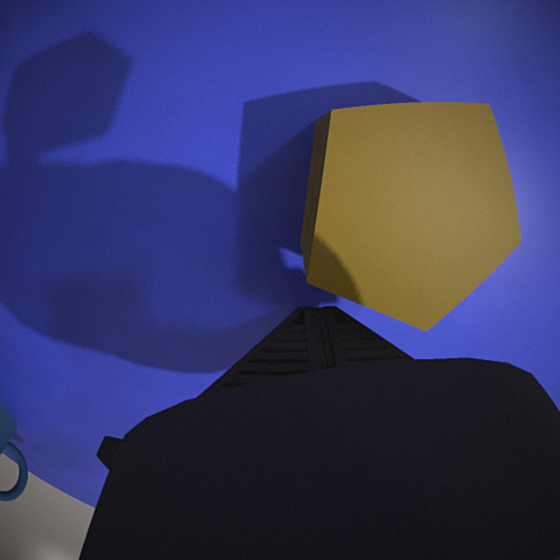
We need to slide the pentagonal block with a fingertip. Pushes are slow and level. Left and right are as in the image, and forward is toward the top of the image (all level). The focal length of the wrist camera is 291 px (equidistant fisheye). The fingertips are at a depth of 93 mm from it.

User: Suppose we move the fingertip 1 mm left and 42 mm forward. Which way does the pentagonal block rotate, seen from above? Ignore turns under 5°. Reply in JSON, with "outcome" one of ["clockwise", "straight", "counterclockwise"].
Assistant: {"outcome": "clockwise"}
